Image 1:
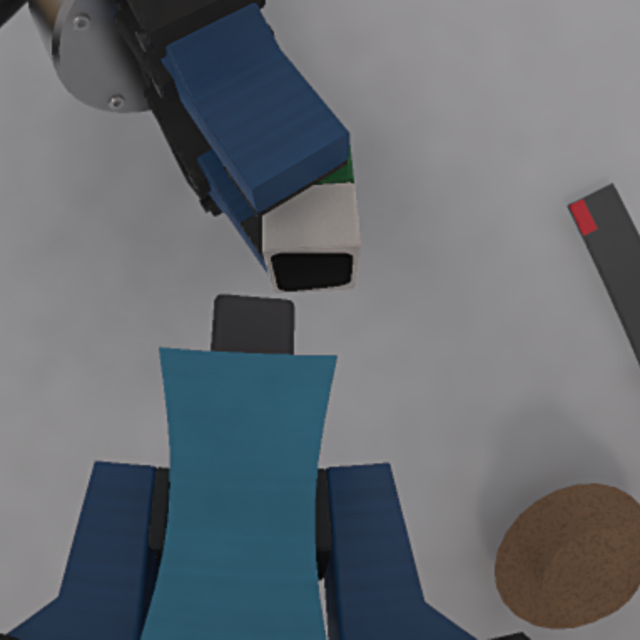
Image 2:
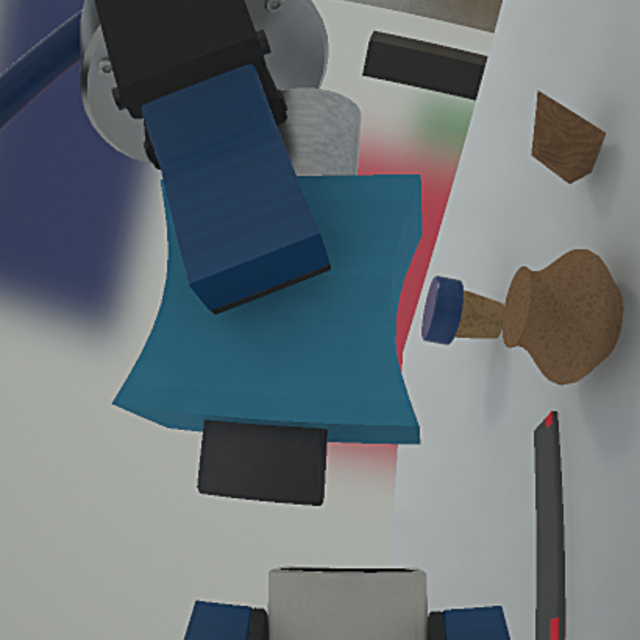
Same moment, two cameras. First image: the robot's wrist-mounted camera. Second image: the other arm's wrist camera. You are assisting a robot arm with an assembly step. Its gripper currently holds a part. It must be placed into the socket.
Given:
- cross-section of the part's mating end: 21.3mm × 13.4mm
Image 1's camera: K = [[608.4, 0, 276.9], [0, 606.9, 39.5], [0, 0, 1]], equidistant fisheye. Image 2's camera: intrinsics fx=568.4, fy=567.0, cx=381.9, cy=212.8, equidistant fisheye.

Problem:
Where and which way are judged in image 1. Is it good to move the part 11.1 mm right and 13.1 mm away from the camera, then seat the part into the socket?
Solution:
No. Swing the part's rear end 3° right and 2° toward the camera, pivoting on its tip. Twist it 5° counterclockwise, as seen from its rear end. Then make that move, and slide it straight in.
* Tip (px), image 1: x=256, y=310
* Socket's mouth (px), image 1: x=313, y=272
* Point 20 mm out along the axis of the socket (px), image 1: x=318, y=365
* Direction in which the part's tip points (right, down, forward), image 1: [0.03, -0.77, 0.64]
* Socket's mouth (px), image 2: x=349, y=570
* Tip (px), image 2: x=266, y=501
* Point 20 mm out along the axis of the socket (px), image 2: x=349, y=466
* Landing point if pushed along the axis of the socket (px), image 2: x=264, y=569
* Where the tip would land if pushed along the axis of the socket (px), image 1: x=255, y=250
